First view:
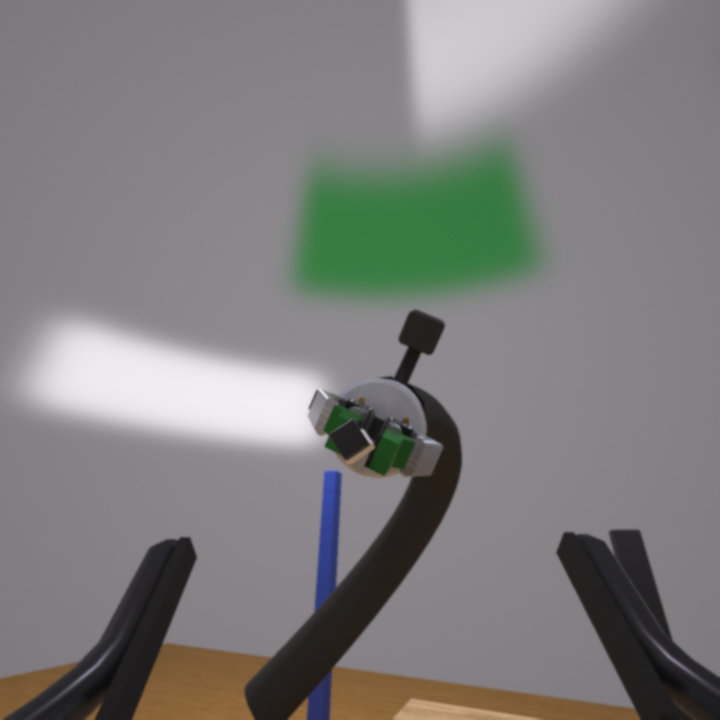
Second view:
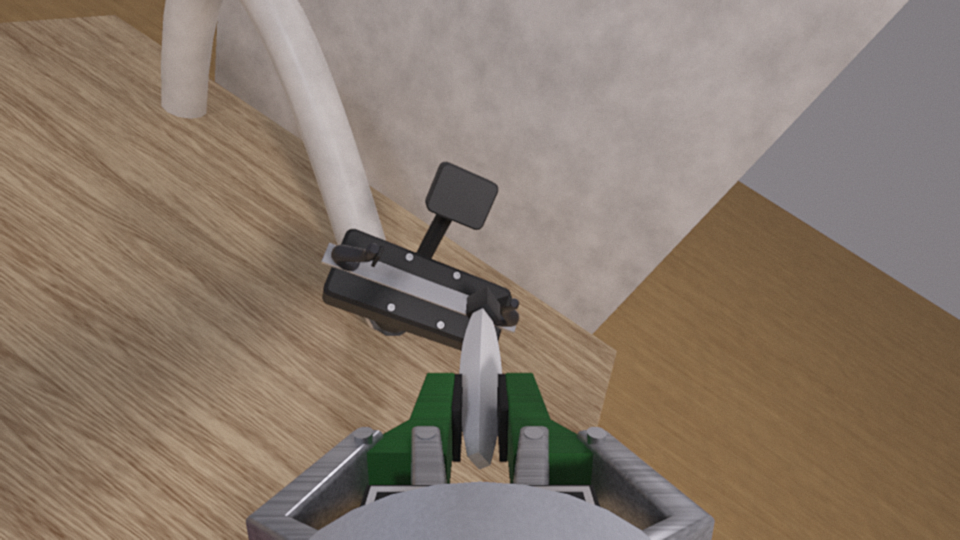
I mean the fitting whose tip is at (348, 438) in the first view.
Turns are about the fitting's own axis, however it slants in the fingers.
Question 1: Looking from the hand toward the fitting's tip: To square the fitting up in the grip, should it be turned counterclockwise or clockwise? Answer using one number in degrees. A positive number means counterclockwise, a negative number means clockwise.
-32
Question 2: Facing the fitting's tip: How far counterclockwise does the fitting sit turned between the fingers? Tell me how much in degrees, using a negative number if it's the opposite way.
-32
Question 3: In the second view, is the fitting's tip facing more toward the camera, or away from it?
Away
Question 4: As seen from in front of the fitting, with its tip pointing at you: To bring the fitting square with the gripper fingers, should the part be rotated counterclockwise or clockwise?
Counterclockwise
